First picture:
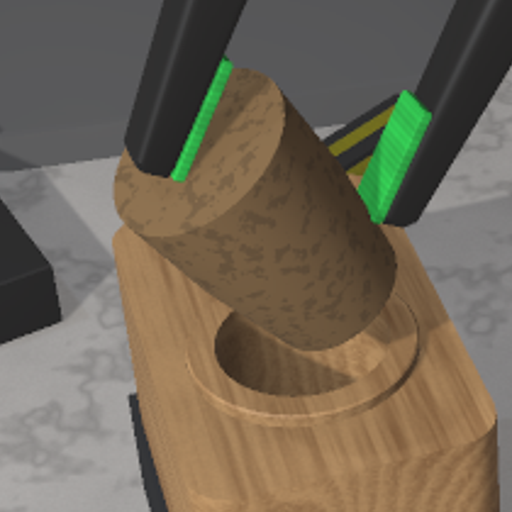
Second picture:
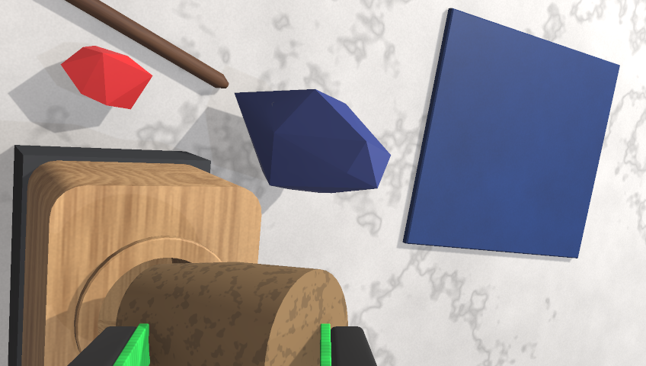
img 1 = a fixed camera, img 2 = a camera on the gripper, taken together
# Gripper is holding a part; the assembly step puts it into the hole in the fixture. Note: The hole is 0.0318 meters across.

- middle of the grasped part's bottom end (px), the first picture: (334, 288)
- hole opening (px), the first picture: (302, 338)
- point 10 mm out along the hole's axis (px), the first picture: (297, 294)
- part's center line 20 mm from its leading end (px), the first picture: (272, 226)
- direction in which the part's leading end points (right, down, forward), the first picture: [0.49, 0.55, 0.68]
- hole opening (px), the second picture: (161, 317)
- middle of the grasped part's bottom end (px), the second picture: (156, 317)
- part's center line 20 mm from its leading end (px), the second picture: (224, 331)
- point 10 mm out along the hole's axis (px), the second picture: (173, 331)
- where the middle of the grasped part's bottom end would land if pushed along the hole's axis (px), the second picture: (141, 299)
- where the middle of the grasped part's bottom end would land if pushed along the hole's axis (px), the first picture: (339, 349)
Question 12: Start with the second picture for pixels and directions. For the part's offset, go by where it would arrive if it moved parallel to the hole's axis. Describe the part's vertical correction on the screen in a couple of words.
Move it down
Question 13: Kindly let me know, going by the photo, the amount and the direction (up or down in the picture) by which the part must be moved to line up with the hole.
Down, 6 mm
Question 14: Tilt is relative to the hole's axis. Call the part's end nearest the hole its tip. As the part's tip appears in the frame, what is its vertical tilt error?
Tip tilted down
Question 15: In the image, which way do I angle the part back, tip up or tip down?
Tip up
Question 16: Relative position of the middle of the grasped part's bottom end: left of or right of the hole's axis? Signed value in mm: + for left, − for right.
5
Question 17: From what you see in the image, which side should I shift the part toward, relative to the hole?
The right
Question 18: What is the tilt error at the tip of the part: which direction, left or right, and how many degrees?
Left, 30°
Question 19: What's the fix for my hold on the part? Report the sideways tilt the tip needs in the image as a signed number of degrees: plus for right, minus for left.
30°
